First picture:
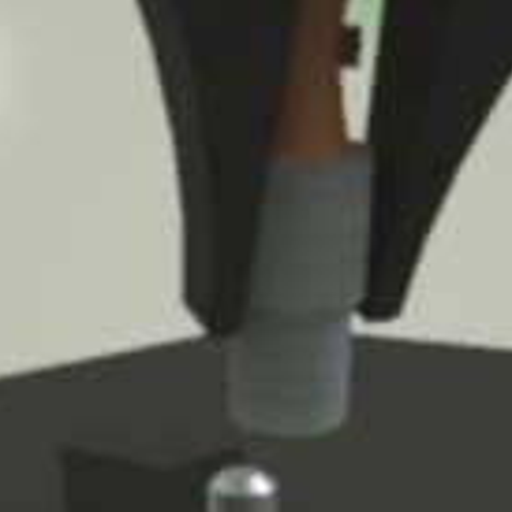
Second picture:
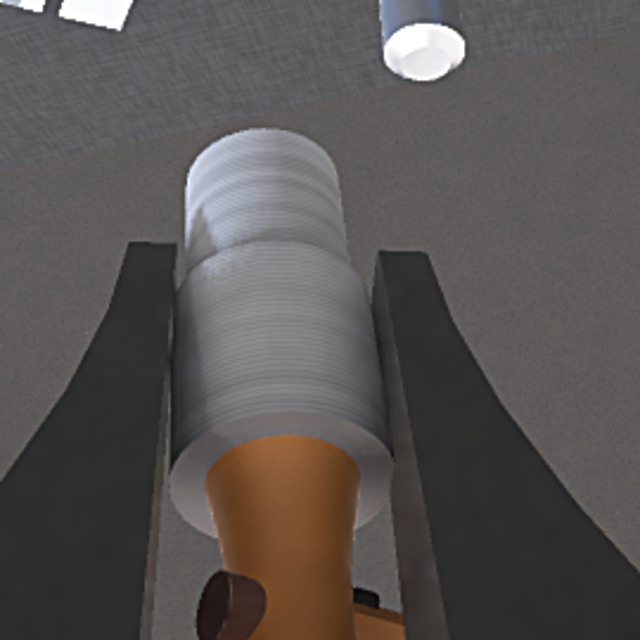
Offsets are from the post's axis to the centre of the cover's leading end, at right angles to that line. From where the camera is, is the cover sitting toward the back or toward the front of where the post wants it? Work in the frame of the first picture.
back
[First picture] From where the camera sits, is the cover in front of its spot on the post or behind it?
behind
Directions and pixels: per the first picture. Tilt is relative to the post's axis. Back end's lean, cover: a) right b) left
a
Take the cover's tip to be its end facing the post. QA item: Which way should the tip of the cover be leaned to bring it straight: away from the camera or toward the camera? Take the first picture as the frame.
The tip should be leaned 11° toward the camera.
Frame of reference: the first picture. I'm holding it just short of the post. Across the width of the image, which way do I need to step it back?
To the left.
